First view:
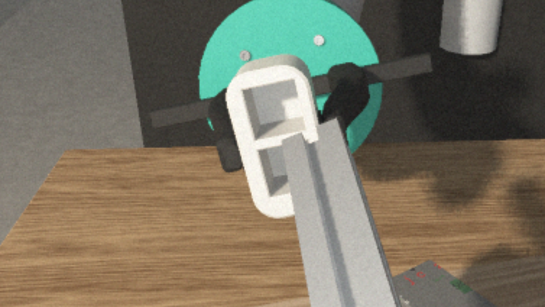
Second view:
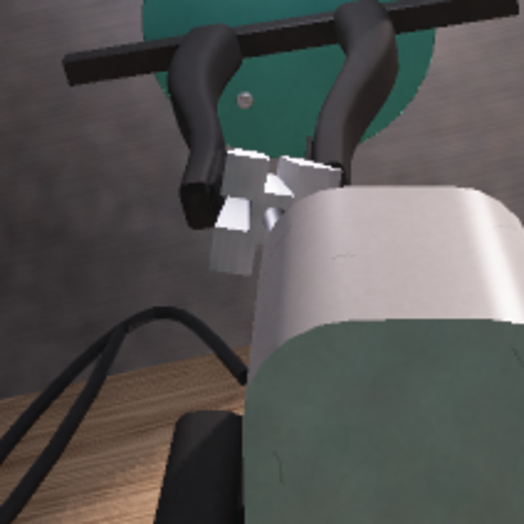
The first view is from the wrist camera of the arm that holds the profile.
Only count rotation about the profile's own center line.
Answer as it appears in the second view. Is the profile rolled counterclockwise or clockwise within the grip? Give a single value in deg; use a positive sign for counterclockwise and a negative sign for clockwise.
-18
